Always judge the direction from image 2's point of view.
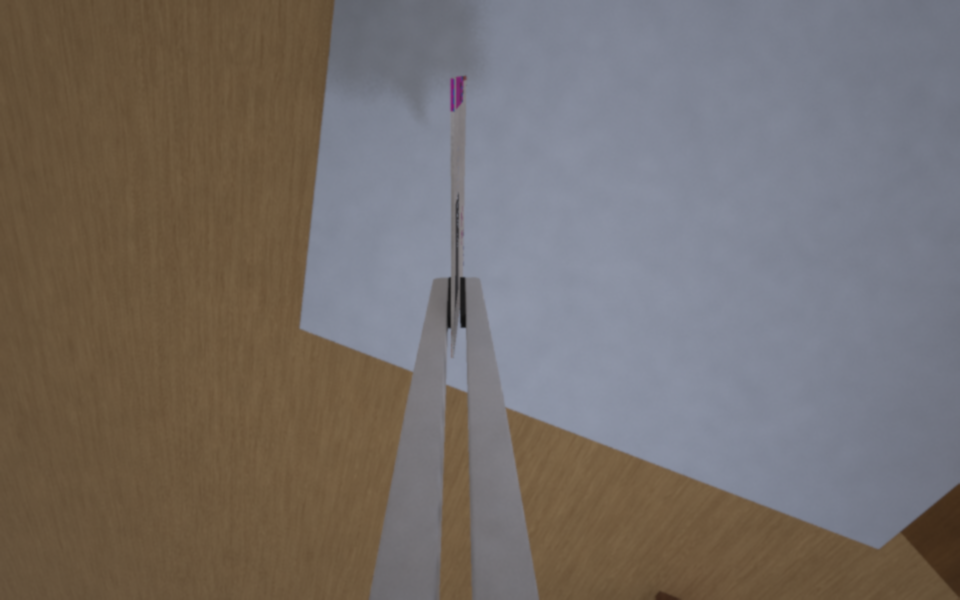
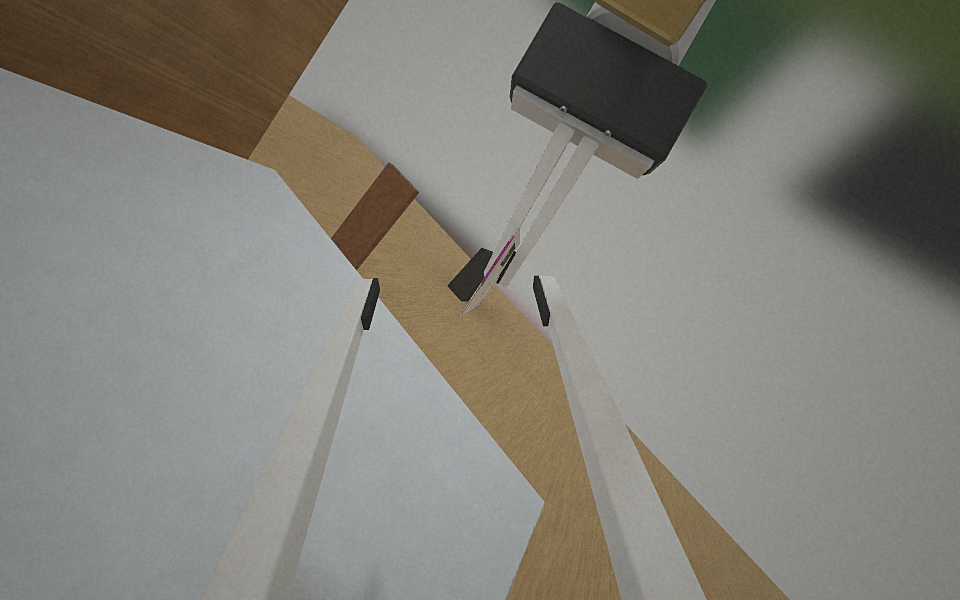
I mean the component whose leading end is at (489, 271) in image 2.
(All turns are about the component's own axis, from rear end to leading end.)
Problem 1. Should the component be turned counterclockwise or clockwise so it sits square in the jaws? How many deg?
counterclockwise, 4°

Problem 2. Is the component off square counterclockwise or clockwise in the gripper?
clockwise
